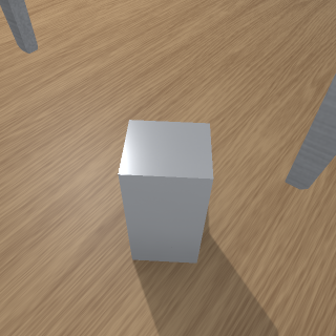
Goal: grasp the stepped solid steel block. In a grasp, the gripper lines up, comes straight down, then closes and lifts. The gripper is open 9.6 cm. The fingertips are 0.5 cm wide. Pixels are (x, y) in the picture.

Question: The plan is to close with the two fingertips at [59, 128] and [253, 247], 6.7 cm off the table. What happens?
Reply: It slips out as the fingers close.
